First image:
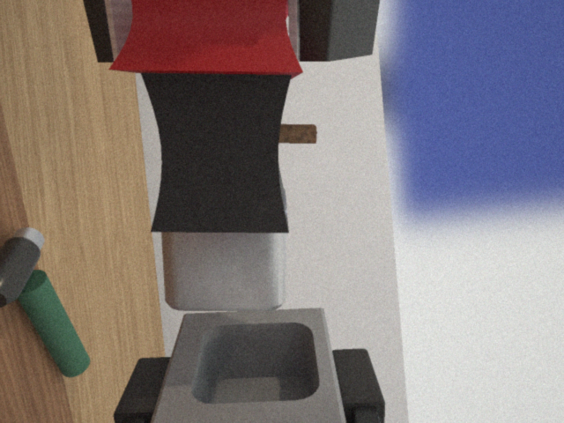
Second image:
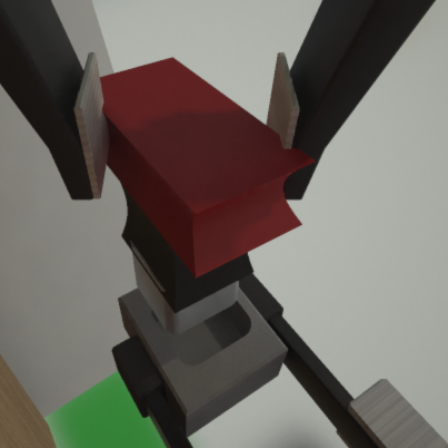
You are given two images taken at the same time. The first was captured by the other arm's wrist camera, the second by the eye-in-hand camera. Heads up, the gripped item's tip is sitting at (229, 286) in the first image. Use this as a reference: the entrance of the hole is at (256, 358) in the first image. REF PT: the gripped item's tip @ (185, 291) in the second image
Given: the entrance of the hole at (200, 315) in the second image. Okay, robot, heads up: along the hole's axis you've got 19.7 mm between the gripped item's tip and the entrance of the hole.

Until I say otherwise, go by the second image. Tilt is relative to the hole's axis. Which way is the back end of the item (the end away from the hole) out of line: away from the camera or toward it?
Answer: Away from the camera
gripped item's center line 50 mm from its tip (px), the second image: (182, 170)
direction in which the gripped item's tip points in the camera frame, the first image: [-0.01, 0.97, 0.25]
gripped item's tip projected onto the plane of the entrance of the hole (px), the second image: (186, 320)
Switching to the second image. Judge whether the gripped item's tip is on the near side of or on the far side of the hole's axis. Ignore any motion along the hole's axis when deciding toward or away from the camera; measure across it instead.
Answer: near side
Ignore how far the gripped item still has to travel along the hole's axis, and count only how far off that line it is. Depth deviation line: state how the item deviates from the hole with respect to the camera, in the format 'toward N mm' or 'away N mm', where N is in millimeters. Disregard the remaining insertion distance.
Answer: toward 2 mm
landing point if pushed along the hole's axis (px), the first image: (235, 356)
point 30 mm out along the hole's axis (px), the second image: (202, 269)
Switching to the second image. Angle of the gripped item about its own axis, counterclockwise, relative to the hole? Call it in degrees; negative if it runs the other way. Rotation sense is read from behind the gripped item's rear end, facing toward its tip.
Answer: 0
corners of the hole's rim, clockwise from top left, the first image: (204, 325), (311, 321), (322, 399), (186, 405)
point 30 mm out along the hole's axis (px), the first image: (249, 248)
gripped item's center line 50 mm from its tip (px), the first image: (225, 63)
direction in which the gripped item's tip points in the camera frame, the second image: [0.01, 0.76, 0.65]
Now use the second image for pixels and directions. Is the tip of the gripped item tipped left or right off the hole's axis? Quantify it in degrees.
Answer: right, 1°
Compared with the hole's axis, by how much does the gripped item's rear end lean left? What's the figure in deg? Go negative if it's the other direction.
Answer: 1
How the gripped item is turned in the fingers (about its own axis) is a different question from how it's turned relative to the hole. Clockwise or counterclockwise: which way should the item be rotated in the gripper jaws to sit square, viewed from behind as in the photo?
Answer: Clockwise
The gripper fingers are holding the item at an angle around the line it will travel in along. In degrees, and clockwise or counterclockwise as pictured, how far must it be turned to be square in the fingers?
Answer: 31 degrees, clockwise
